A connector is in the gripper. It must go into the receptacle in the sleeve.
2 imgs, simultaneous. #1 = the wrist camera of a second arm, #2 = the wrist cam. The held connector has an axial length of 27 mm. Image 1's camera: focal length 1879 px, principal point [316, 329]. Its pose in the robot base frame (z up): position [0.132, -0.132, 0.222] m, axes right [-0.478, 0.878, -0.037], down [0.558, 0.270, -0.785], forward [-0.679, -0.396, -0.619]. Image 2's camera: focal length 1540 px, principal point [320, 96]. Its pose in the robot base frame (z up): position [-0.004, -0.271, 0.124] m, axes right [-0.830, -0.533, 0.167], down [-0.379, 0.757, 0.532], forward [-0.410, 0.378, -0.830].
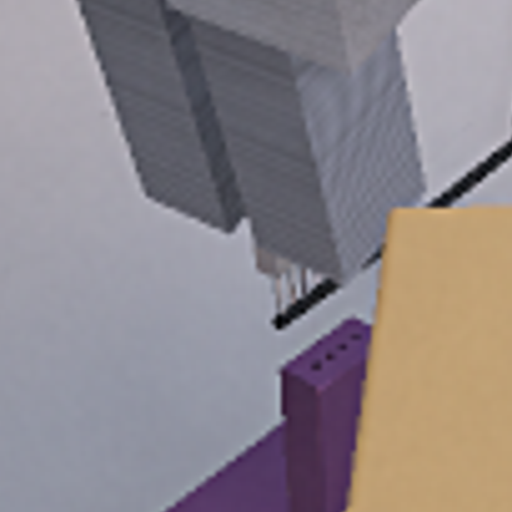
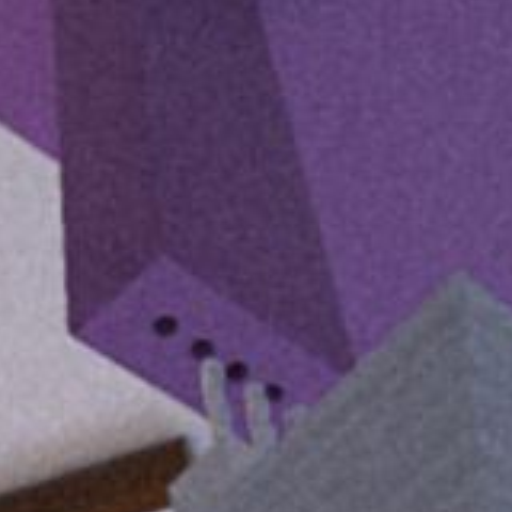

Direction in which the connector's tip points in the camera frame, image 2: [-0.18, -0.50, 0.85]
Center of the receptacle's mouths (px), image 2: [219, 361]
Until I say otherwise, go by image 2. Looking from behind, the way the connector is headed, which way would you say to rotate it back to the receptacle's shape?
Clockwise.
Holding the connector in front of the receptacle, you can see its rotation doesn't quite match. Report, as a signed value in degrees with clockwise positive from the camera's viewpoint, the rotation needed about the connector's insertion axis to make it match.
+4 degrees
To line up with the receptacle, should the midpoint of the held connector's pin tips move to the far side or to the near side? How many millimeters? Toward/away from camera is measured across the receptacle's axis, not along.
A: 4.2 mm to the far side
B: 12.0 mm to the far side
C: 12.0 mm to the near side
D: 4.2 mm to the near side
A
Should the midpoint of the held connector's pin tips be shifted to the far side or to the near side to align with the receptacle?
Far side
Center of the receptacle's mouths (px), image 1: [335, 350]
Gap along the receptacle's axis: 8.0 mm
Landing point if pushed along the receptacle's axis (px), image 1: [301, 344]
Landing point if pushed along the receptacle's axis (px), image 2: [252, 290]
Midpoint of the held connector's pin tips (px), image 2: [274, 402]
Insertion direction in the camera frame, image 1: [0.04, 0.78, 0.62]
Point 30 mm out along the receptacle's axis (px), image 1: [328, 159]
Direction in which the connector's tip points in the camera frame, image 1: [0.08, 0.79, 0.61]
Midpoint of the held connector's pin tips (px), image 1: [298, 296]
